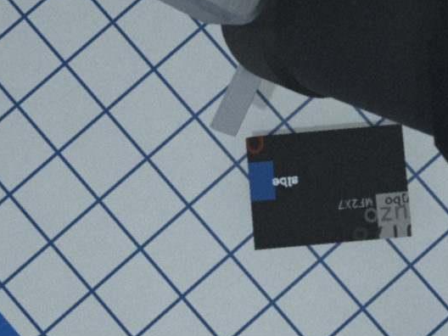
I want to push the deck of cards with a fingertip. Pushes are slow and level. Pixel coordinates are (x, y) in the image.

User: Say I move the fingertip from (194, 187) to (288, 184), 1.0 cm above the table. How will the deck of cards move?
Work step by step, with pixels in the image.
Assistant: In the image, it goes mostly right.
The center of mass is at (328, 184).
The push's line passes through the center of mass.
Pushing right, through the center of mass, slides it with almost no turn.
Answer: It slides along with almost no turn.
